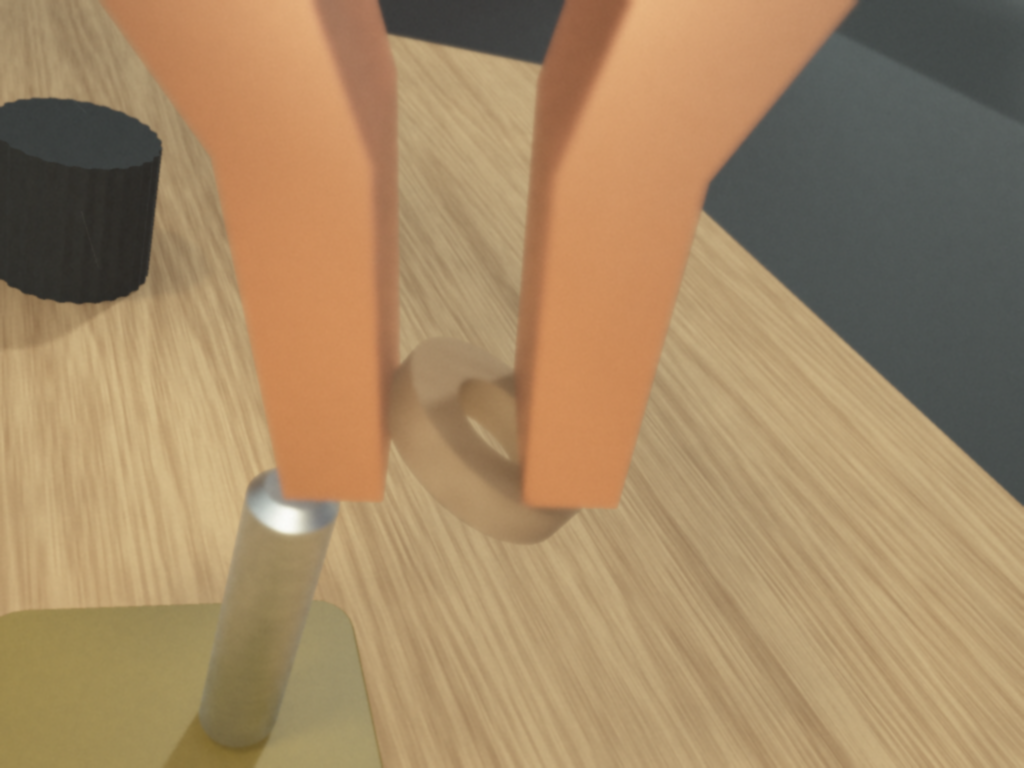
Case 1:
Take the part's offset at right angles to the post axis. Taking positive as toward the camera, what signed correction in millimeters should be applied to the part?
+2.1 mm
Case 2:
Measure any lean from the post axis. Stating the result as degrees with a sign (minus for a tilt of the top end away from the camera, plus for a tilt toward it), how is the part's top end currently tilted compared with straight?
-4.1°
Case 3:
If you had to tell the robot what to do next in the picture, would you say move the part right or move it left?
I'd say move it left.
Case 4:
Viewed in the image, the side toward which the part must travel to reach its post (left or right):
Left
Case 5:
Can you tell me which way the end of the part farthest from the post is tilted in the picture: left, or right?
Right
